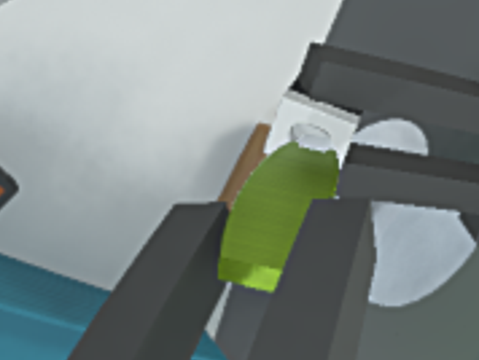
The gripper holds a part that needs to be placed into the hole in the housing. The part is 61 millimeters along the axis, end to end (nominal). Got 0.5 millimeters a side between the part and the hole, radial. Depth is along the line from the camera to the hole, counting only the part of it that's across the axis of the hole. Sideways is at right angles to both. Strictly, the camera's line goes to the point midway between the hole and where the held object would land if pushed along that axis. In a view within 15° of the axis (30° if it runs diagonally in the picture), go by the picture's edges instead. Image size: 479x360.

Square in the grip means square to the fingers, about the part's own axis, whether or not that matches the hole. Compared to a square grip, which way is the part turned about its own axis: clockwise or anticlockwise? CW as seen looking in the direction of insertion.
clockwise
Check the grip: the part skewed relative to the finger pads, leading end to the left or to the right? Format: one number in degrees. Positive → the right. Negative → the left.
-1
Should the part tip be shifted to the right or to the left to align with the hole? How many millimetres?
2 mm left
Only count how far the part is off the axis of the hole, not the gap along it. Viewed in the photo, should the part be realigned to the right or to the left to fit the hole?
Left
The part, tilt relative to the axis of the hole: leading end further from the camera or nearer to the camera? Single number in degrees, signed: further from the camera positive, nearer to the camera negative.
+2
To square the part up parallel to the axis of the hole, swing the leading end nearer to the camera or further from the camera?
nearer
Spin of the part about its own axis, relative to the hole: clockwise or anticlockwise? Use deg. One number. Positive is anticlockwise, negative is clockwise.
+9
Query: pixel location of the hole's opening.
(308,139)
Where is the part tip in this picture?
(316,146)
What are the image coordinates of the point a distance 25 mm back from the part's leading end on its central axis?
(294,187)
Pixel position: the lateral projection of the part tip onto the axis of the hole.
(306,142)
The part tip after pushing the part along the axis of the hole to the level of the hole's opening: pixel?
(317,143)
